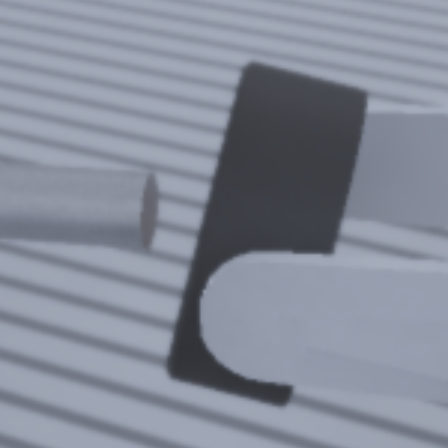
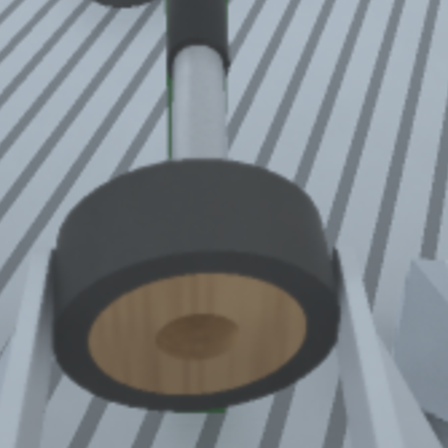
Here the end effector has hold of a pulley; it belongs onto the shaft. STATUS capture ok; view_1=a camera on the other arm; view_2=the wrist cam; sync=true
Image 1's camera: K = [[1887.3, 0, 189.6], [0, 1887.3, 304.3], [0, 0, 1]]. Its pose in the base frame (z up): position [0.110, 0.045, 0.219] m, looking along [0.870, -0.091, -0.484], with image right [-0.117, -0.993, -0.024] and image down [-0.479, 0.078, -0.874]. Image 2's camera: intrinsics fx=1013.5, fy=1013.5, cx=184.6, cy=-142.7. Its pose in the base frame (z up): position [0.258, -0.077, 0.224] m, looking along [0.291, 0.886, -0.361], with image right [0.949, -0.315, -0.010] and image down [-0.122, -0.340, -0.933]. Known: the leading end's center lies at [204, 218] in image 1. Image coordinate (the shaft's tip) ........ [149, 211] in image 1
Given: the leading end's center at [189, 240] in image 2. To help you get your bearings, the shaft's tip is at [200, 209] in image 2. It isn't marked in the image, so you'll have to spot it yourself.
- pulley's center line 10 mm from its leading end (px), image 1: [294, 241]
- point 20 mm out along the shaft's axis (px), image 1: [331, 224]
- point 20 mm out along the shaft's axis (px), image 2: [202, 323]
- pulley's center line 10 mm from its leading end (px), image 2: [195, 311]
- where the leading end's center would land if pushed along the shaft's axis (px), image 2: [189, 207]
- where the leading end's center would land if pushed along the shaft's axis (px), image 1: [146, 214]
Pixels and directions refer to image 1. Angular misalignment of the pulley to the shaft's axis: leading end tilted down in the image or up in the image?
up
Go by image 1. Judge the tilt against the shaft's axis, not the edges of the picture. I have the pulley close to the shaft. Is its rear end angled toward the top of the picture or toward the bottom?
Bottom
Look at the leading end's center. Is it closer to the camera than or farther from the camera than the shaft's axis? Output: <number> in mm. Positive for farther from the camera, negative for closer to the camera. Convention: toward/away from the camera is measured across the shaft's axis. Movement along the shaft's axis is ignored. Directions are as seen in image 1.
-1.5
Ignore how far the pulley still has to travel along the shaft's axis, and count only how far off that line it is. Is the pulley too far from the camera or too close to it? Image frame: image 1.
Too close to the camera, by 1.5 mm.
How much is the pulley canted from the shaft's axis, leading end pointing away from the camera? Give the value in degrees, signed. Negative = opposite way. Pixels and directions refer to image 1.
-10
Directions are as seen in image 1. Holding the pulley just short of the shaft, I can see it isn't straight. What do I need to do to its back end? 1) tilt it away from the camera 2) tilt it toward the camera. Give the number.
2
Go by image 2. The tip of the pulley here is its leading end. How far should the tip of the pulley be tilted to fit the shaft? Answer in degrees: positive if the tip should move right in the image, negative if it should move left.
+4°
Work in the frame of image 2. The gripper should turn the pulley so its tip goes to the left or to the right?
So the tip goes to the right.
